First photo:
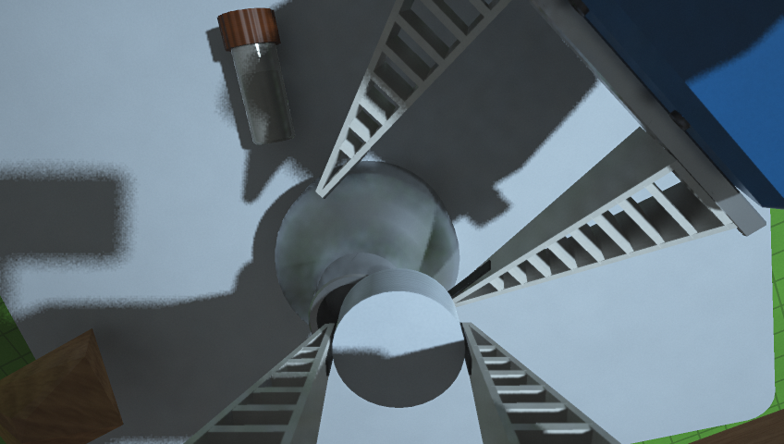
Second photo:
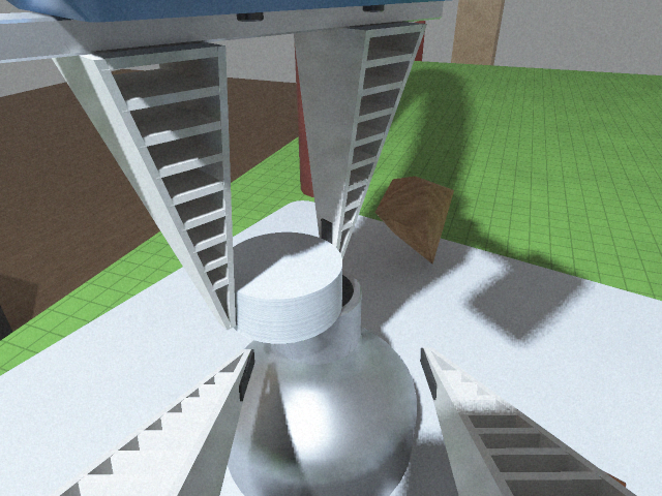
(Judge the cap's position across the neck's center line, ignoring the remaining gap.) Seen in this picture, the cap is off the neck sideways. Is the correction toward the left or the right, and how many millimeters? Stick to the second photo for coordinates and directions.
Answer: Toward the right, 10.8 mm
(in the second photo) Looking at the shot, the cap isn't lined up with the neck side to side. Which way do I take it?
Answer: Right
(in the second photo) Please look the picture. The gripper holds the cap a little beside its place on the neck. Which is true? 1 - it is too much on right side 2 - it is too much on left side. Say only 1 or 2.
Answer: 2
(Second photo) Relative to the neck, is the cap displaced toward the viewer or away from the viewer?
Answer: Toward the viewer
